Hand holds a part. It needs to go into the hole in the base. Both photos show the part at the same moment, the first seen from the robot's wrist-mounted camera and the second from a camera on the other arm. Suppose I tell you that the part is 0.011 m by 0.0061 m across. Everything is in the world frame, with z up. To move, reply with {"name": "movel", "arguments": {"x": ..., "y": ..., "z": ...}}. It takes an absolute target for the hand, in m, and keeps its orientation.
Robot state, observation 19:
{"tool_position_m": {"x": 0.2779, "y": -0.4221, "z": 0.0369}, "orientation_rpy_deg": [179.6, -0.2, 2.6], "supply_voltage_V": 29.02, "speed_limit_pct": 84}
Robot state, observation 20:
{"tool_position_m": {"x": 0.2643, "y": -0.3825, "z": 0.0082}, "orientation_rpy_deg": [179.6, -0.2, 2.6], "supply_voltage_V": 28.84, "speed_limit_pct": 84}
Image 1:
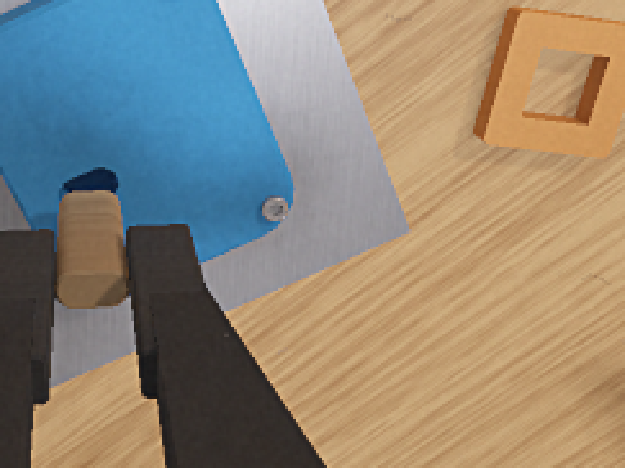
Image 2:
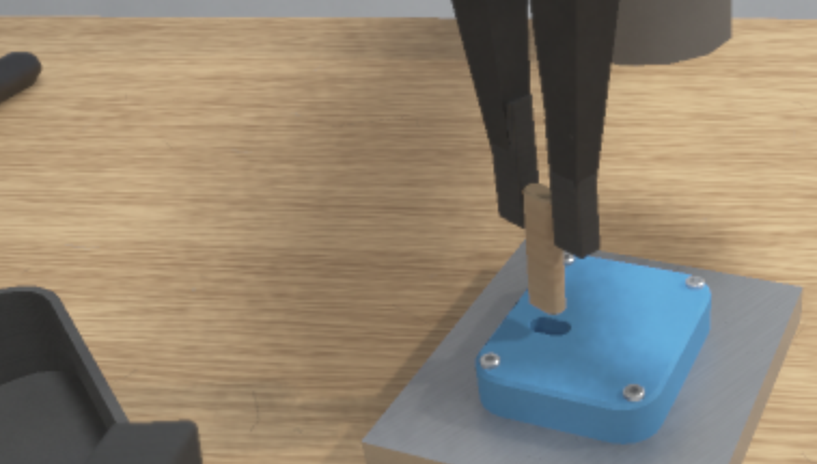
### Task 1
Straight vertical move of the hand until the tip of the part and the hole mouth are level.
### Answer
{"name": "movel", "arguments": {"x": 0.2643, "y": -0.3825, "z": 0.0014}}
